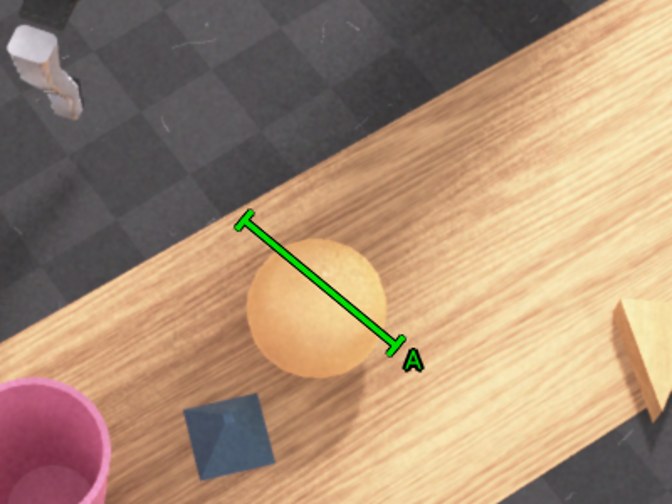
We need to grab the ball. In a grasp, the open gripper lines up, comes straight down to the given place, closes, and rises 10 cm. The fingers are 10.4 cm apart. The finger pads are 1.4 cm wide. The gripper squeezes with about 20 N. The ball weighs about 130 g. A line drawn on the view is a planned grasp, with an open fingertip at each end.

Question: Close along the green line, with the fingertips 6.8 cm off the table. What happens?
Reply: It slips out of the fingers as they lift.
